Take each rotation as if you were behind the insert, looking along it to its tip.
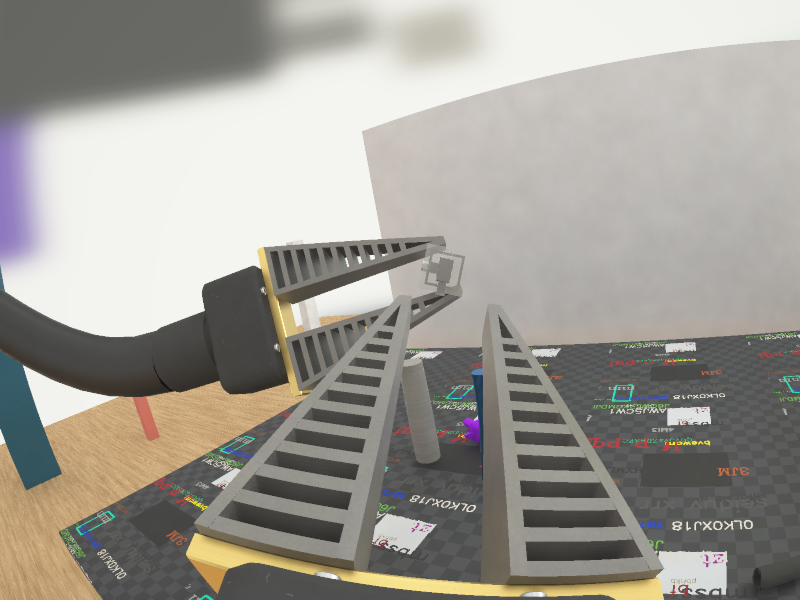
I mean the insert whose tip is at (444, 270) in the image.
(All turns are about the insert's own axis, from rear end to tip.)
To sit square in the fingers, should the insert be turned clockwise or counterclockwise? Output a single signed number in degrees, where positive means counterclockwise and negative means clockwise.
-30

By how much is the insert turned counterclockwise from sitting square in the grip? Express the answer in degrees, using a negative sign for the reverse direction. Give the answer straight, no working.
30
